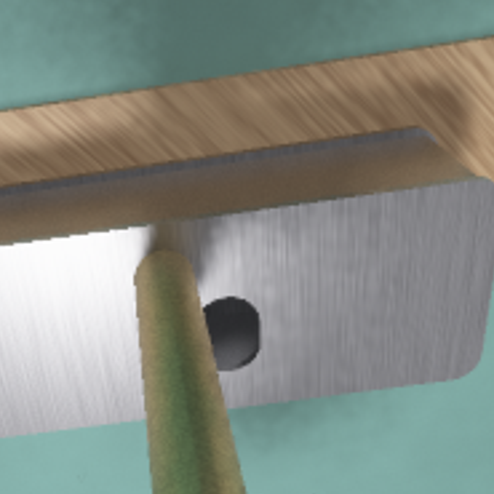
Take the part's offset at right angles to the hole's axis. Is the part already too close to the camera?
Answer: Yes
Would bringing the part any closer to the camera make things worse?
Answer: Yes
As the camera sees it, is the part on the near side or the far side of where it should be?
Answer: the near side
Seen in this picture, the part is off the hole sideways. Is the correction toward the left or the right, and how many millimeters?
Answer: Toward the right, 11.4 mm
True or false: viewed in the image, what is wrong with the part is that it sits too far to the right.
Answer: False
